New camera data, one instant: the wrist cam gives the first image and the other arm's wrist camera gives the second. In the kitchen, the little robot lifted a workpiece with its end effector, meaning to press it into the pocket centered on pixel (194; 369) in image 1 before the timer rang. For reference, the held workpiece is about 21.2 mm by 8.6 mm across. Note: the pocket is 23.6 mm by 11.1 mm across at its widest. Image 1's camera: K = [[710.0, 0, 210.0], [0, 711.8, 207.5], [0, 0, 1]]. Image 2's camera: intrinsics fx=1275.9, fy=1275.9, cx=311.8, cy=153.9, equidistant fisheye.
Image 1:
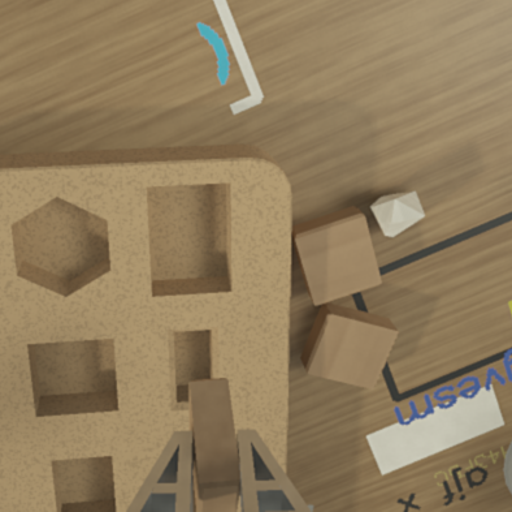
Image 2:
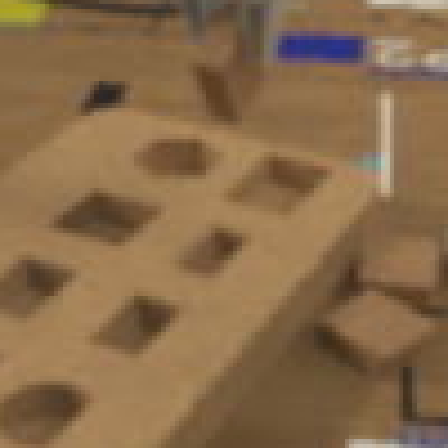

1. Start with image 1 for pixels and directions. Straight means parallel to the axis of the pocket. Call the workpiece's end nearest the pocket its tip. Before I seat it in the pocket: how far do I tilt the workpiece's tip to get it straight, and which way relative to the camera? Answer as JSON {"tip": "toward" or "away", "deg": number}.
{"tip": "away", "deg": 27}

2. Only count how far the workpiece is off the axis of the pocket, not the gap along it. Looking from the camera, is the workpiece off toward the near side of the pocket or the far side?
Near side

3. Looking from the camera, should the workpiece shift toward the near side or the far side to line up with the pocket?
Far side

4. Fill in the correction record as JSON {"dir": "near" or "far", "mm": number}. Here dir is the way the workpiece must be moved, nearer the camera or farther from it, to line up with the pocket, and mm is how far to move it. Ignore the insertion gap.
{"dir": "far", "mm": 16.2}
